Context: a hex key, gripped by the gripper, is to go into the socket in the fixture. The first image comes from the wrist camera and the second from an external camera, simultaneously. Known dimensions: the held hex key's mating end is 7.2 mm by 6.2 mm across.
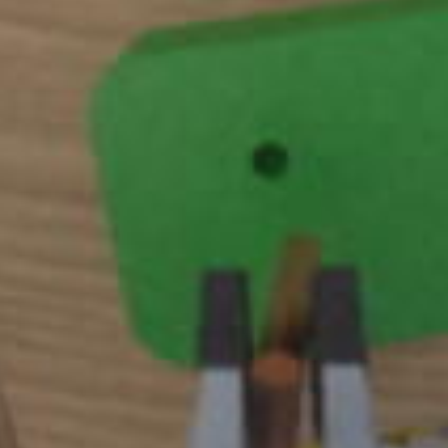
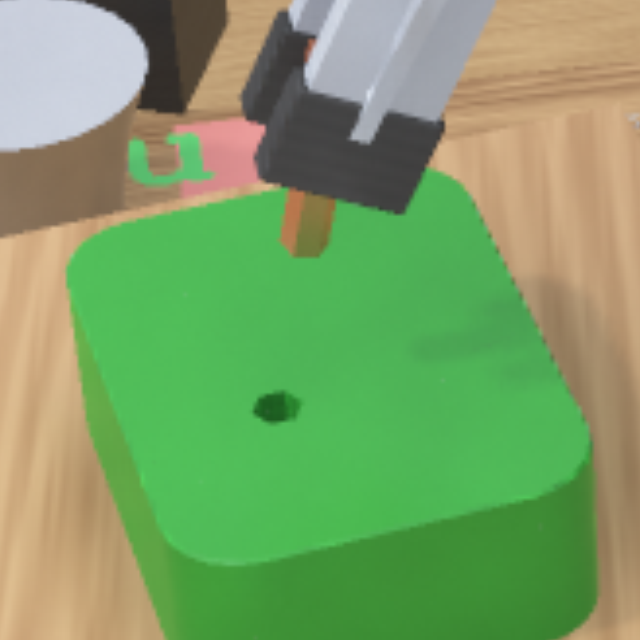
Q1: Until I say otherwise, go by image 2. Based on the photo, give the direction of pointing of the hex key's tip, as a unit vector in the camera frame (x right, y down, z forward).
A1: [-0.18, 0.68, 0.71]
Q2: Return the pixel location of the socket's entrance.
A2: x=277, y=407
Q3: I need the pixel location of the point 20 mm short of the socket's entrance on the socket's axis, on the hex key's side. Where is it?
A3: x=266, y=301
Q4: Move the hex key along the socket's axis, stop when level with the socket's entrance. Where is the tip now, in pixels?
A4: x=317, y=379
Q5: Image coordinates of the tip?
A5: x=303, y=244
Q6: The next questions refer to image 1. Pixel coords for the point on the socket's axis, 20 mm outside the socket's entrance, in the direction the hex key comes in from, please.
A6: x=269, y=197
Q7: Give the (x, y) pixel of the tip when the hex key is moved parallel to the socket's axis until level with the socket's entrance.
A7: x=299, y=193
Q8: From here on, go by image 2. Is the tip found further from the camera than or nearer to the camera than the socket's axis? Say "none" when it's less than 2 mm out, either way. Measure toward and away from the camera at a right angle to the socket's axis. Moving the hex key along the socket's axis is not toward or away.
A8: further
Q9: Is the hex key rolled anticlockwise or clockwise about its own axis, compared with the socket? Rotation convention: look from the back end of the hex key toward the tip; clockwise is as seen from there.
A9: clockwise
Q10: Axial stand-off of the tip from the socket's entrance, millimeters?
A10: 25.2 mm
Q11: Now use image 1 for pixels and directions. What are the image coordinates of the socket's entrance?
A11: x=269, y=160
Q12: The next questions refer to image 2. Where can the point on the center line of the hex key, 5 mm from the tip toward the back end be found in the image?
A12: x=308, y=219
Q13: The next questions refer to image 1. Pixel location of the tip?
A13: x=302, y=246
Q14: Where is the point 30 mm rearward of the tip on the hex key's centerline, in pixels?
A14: x=279, y=366
